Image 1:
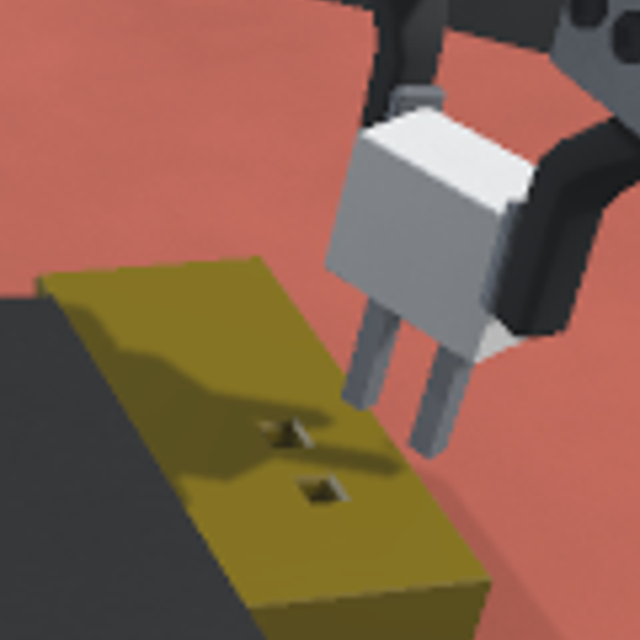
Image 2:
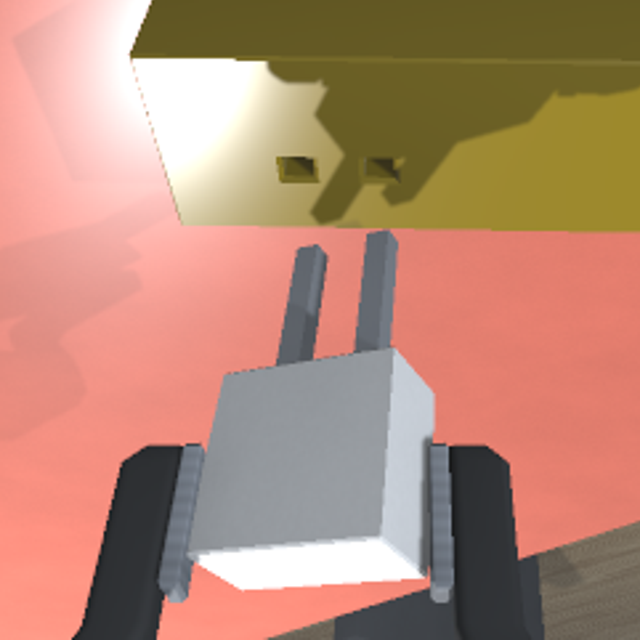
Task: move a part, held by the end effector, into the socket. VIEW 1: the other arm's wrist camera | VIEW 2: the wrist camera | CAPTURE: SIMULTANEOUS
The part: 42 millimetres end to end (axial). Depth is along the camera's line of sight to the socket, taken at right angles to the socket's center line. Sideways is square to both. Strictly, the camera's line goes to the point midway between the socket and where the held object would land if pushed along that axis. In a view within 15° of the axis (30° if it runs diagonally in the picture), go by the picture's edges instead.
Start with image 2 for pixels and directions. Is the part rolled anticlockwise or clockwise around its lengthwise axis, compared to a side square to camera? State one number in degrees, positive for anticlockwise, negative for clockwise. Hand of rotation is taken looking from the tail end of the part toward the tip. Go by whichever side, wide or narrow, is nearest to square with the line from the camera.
31
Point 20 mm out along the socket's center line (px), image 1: (331, 341)
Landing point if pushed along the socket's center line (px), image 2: (349, 221)
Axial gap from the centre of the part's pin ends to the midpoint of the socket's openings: 4.2 mm
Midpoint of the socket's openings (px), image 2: (338, 170)
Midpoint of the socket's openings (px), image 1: (302, 460)

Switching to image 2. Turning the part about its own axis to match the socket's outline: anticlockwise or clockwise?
Clockwise

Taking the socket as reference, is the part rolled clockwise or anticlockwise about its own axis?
Anticlockwise
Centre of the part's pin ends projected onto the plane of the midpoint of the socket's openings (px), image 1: (385, 448)
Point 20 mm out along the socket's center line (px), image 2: (325, 296)
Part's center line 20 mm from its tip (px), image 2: (330, 375)

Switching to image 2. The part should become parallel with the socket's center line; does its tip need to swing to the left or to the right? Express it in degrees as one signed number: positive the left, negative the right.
2

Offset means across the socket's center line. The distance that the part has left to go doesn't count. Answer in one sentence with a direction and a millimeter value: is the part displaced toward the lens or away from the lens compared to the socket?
It is displaced 12.4 mm away from the lens.

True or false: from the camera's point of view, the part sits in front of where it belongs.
False
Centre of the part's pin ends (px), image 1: (392, 424)
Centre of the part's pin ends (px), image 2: (347, 245)

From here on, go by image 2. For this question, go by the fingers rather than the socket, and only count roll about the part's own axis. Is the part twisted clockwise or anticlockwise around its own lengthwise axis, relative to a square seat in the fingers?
Anticlockwise

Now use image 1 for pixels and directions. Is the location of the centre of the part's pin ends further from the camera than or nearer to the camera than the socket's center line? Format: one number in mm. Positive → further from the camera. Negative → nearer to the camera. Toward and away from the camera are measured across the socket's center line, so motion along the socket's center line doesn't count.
7.5

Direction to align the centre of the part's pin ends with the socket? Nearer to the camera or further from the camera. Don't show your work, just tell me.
Nearer

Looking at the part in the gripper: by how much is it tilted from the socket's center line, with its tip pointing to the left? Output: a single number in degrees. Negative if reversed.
1
